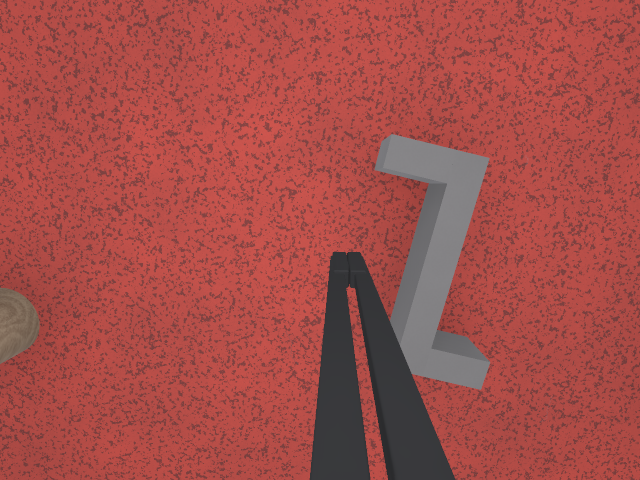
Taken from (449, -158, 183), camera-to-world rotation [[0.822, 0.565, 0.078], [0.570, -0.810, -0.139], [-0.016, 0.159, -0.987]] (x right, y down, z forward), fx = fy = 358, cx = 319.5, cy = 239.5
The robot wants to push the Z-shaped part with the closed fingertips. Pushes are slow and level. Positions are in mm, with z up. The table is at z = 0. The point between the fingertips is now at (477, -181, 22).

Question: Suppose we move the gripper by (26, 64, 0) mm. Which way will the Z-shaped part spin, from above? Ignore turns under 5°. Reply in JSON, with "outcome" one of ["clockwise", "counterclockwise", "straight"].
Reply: {"outcome": "clockwise"}

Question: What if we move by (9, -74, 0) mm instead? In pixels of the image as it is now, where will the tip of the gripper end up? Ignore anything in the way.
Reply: (273, 390)
